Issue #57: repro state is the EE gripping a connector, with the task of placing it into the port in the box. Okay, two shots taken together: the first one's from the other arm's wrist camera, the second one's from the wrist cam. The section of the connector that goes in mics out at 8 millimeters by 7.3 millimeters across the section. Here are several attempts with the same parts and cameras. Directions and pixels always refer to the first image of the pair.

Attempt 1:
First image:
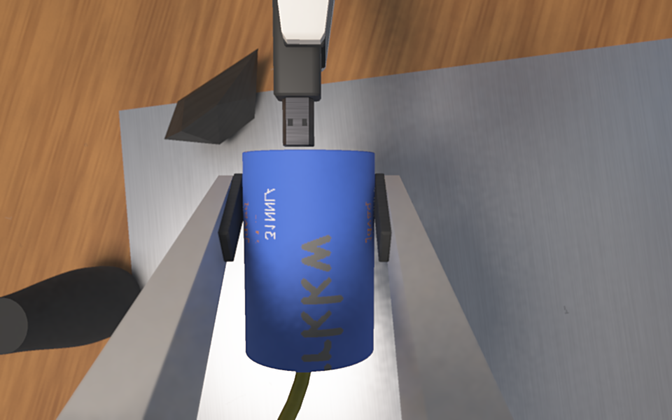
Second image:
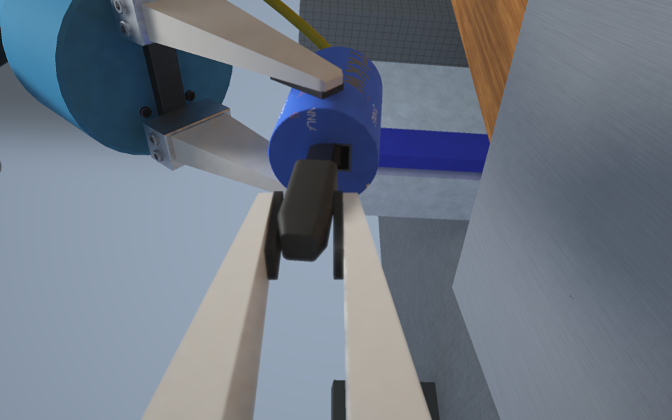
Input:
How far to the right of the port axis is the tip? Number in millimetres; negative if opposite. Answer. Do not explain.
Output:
-2.1

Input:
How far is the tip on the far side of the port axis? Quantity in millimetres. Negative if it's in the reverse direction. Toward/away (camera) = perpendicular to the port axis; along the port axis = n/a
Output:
-3.9

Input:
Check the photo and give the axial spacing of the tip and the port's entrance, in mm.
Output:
1.7 mm

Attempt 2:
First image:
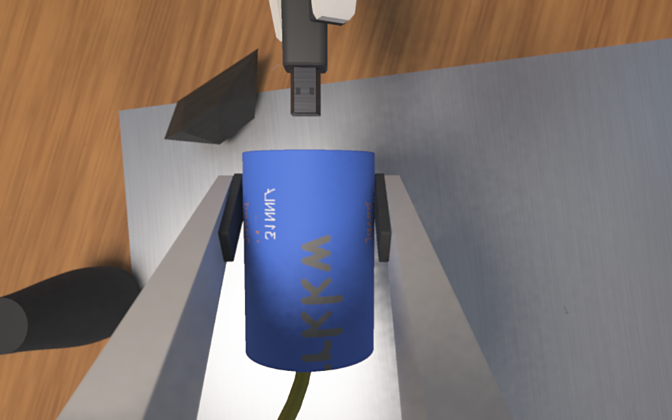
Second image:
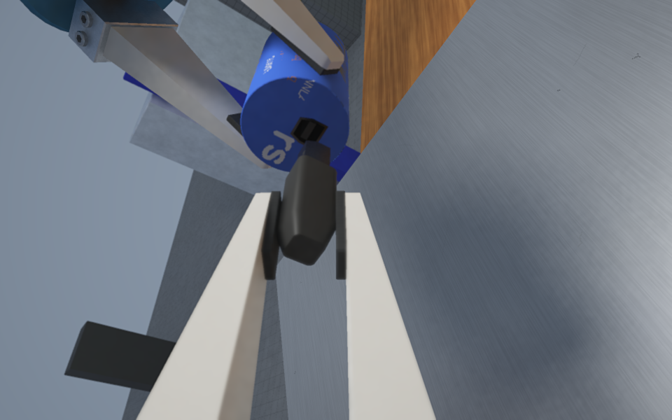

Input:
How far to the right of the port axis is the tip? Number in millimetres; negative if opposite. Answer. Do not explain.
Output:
-0.2

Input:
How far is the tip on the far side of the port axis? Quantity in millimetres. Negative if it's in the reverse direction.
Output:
2.3

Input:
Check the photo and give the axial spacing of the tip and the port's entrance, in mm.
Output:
10.4 mm

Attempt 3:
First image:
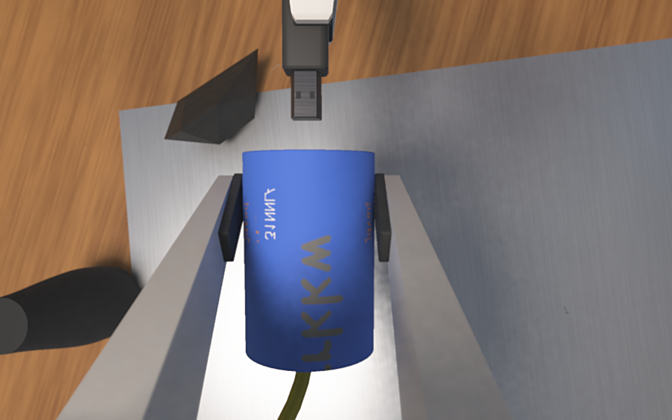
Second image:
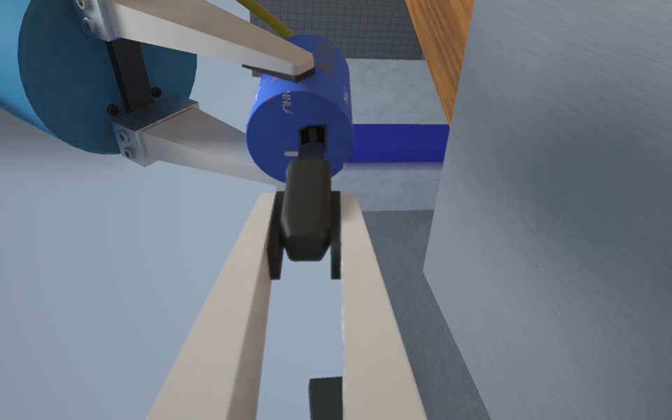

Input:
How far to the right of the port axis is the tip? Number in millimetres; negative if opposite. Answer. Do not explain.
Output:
0.0

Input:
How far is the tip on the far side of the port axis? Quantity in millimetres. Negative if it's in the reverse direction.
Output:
0.0

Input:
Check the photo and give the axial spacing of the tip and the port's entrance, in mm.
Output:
9.0 mm

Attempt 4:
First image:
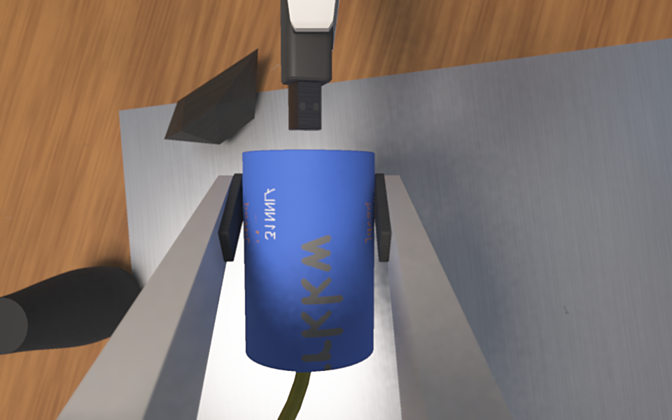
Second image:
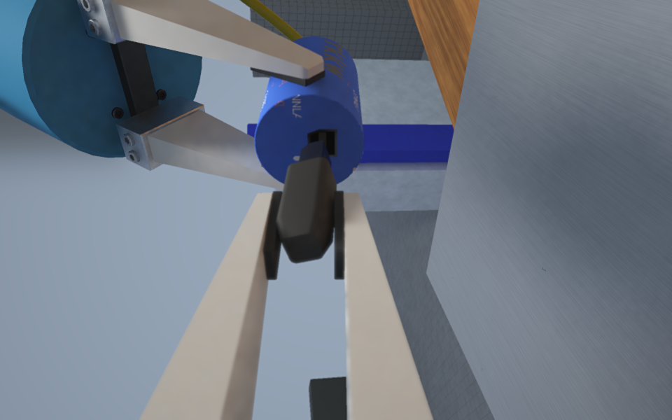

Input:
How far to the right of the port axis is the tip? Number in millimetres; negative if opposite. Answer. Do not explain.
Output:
0.0

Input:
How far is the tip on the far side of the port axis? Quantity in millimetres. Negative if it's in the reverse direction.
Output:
-1.9

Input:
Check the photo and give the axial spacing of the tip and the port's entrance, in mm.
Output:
6.0 mm

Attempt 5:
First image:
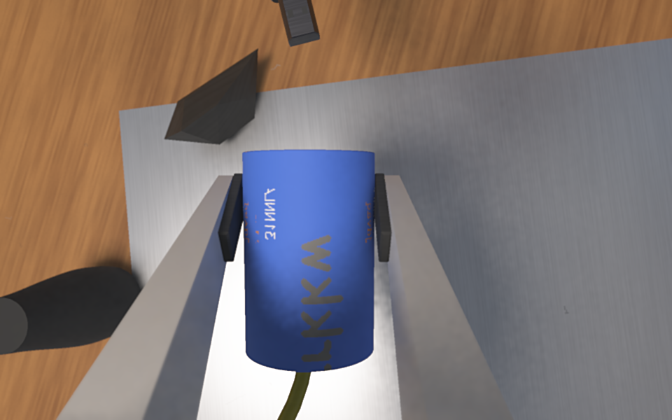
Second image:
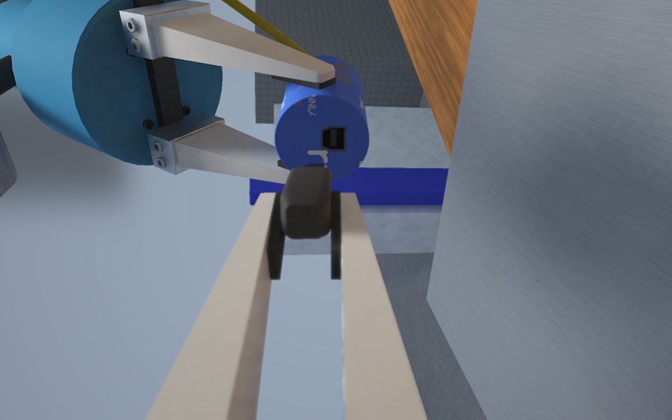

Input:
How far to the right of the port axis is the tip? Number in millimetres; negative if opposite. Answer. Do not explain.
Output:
-0.4

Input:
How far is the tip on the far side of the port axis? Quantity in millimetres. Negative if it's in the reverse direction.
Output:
-6.3

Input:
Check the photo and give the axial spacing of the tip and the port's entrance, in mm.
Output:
27.9 mm

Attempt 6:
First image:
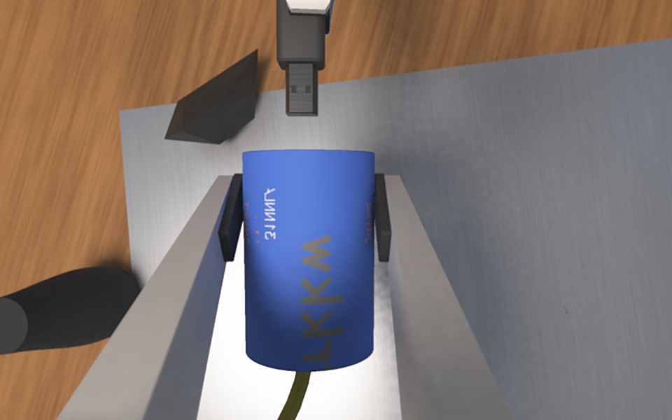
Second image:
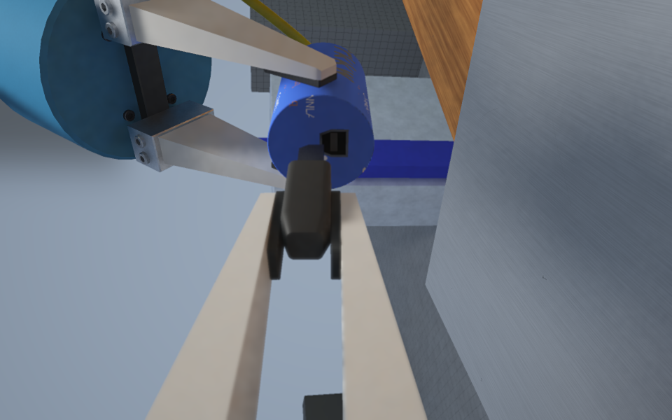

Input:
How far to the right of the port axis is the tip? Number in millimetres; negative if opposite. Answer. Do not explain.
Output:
-1.1

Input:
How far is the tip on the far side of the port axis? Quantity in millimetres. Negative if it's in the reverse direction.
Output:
-6.5

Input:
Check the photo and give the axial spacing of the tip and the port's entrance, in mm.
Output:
9.4 mm
